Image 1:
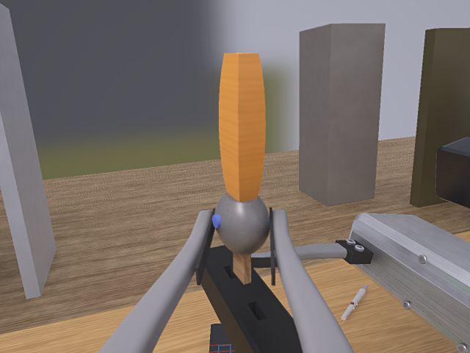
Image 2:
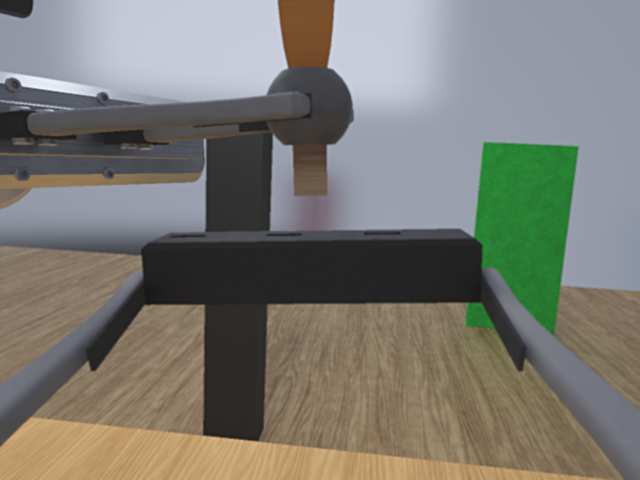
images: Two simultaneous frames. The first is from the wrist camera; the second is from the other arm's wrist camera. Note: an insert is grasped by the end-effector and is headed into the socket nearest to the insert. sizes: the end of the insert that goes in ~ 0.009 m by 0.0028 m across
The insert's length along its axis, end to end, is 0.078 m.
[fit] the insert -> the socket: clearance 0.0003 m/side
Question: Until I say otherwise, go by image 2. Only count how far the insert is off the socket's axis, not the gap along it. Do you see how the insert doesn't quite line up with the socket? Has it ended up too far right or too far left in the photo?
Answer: It's ended up too far right.
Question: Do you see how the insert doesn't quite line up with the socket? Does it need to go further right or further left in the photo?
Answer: It needs to go further left.
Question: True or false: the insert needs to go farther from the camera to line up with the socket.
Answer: False
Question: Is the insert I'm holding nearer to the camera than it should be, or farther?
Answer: It's farther than it should be.
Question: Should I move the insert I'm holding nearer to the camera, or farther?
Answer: I should move it nearer.
